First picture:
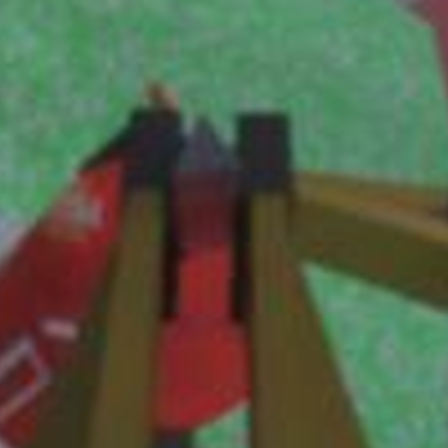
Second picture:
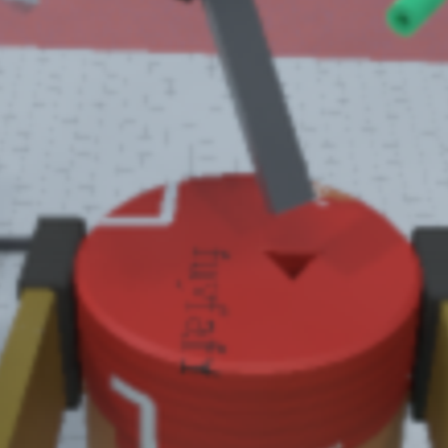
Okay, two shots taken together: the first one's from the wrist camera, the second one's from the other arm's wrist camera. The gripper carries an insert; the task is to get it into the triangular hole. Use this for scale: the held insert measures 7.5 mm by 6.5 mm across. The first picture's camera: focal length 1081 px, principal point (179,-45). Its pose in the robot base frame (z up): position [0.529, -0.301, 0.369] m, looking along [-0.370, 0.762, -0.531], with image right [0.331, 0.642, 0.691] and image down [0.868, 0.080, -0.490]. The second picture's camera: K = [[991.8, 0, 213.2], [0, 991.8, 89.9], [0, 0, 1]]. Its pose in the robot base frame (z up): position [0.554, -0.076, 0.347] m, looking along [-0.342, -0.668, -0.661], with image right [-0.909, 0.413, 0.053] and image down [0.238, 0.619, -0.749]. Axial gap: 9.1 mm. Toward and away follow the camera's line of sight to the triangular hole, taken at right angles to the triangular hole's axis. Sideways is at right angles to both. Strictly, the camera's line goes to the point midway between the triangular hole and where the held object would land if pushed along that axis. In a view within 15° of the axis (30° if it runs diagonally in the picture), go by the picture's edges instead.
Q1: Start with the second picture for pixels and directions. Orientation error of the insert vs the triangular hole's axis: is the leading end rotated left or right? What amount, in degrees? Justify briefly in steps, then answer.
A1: Leading end at (286,209)
20 mm back along its center line: (241,66)
If it were straight, that would be at (292,71)
The difference has a component of 52.3 px left
At about 7.73 px/mm, that's 52.3 / 7.73 = 6.8 mm
Its rear end leans asin(6.8 / 20) = 20° that way, so its leading end points right
Answer: Right, 20°
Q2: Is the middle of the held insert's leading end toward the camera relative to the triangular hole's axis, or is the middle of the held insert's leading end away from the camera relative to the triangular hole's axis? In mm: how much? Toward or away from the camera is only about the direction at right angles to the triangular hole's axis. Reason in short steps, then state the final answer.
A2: The second picture: leading end at (286,209), triangular hole at (291,259)
The first picture: leading end at (204,239), triangular hole at (171,250)
Let g be the gap along the axis, d the offset away from the second picture's camera, and s the offset to the right in the second picture
s ≈ -1.0 mm
In the second picture it looks 6.5 mm out along the axis: 0.83 g + 0.56 d = 6.5
In the first picture it looks 5.6 mm out along the axis: 0.57 g - 0.53 d + 0.63 s = 5.6
Solving: g = 9.1 mm, d = -1.9 mm
Answer: Toward, 1.9 mm
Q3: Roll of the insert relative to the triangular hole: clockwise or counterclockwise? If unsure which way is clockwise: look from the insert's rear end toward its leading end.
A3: Clockwise
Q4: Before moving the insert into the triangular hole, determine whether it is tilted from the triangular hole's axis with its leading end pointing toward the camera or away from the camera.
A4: Toward
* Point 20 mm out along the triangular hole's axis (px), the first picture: (224,206)
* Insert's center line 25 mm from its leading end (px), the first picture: (204,219)
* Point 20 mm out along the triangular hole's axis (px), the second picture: (297,129)
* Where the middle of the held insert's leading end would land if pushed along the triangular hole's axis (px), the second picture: (284,266)
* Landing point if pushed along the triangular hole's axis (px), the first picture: (180,258)
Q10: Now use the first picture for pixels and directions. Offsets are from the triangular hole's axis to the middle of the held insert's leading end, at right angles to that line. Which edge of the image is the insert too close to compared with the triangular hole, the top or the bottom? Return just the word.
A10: bottom
